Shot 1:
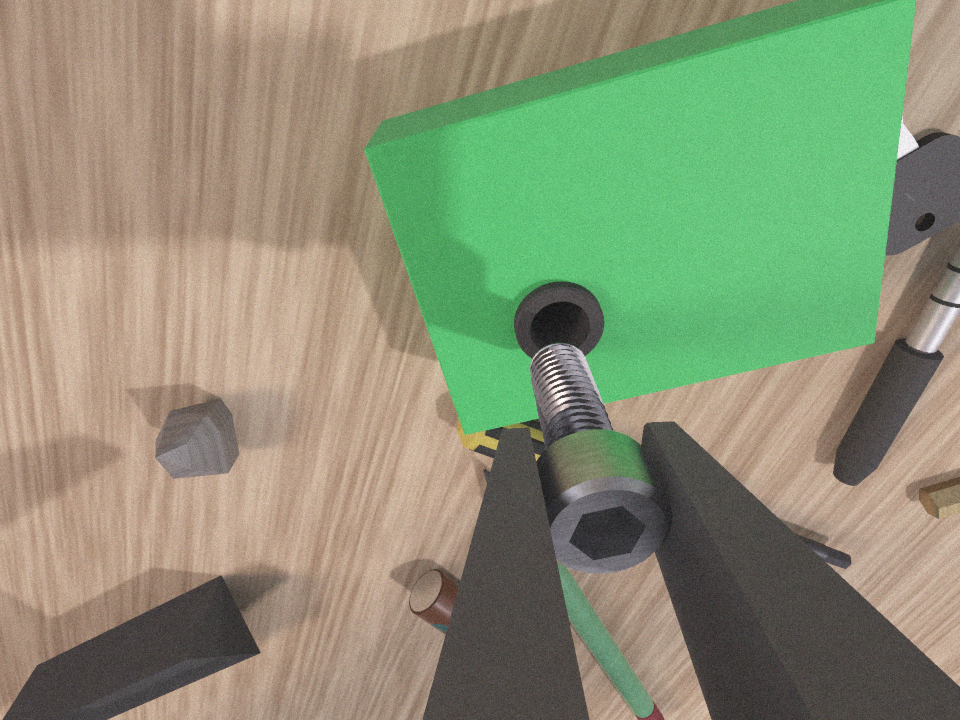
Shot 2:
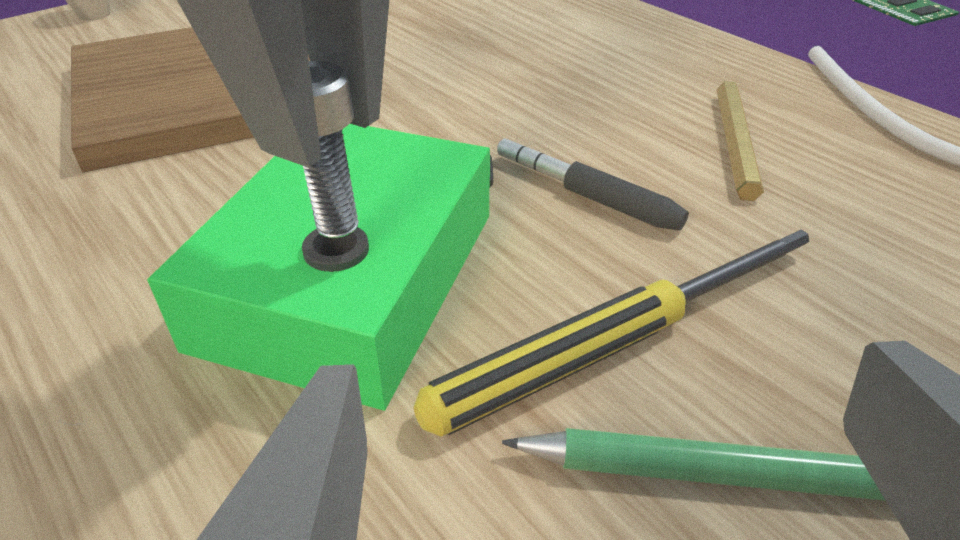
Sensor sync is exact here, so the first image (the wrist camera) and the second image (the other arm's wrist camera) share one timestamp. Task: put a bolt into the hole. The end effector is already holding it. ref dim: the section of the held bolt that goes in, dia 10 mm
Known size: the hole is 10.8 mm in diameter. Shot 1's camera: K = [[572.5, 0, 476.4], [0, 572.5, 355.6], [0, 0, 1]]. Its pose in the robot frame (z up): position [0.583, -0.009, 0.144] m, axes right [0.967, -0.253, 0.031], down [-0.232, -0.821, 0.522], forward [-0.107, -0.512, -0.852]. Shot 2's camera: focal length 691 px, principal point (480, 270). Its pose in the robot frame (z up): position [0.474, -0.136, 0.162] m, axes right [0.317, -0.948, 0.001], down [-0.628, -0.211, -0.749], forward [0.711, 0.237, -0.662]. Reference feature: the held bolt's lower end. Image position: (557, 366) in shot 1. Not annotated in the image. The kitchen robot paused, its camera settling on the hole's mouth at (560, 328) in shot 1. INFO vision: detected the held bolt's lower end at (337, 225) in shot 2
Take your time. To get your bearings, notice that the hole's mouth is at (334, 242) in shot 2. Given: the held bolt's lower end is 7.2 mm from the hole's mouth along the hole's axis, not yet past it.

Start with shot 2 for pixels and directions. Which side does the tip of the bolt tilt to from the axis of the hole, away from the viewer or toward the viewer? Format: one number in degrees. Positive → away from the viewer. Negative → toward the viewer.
-1.2
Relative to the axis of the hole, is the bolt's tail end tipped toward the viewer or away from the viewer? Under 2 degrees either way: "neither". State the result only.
neither
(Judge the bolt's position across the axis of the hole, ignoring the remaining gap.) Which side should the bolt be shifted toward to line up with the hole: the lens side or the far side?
the far side
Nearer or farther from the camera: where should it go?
farther
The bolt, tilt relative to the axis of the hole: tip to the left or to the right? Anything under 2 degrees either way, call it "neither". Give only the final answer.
neither
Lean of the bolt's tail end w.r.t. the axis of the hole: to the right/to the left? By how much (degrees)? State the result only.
1.1 degrees left
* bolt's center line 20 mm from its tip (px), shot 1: (579, 439)
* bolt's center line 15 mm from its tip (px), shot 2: (326, 171)
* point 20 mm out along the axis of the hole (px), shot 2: (322, 173)
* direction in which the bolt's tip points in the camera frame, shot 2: [0.02, 0.76, 0.65]
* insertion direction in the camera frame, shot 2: [0.00, 0.75, 0.66]
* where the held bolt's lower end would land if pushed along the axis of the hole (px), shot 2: (341, 249)
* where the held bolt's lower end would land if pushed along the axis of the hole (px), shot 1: (551, 344)
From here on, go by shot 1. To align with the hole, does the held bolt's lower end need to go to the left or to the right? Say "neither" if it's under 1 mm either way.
right
